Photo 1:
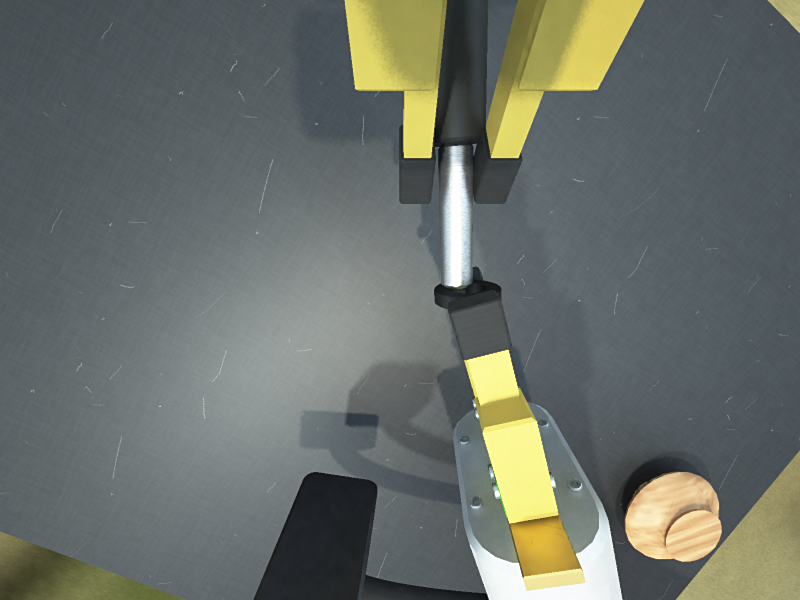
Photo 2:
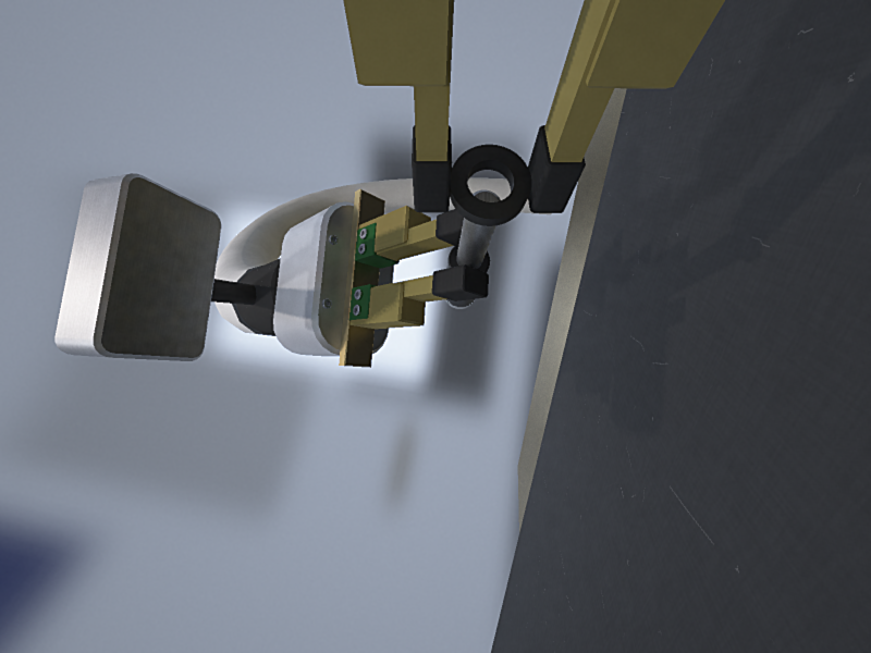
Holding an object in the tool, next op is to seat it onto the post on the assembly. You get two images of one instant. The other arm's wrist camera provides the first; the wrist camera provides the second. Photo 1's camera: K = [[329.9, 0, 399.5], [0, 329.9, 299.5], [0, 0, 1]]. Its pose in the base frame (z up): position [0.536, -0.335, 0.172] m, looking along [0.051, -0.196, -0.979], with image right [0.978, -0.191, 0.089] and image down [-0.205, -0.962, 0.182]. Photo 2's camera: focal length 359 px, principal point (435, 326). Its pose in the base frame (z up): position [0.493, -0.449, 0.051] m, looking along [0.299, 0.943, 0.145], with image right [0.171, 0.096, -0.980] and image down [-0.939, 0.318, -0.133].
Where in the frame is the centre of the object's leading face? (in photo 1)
(467, 287)
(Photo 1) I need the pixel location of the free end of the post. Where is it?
(456, 285)
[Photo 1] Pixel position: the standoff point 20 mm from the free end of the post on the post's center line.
(456, 336)
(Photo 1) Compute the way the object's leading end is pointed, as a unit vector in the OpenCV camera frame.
[-0.06, -0.95, -0.31]
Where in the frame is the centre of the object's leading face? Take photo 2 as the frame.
(488, 189)
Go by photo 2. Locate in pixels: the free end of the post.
(485, 204)
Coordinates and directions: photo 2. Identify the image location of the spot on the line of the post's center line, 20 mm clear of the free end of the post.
(497, 162)
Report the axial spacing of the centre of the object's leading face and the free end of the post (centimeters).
0.1 cm
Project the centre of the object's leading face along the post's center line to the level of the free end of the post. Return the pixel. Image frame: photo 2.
(487, 192)
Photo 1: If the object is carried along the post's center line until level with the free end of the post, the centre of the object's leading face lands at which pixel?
(467, 284)
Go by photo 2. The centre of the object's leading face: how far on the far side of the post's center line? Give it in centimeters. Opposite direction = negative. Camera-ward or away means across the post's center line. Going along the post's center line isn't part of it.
0.4
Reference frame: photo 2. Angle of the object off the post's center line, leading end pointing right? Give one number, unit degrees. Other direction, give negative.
0
